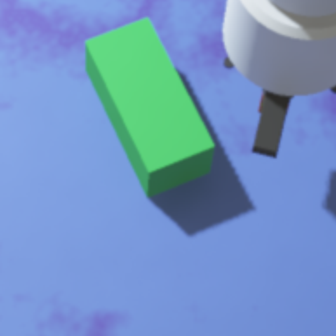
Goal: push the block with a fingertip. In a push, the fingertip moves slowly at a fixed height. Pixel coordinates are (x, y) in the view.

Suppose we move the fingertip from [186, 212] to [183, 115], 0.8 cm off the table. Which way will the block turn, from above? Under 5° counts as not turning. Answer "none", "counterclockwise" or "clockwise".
counterclockwise
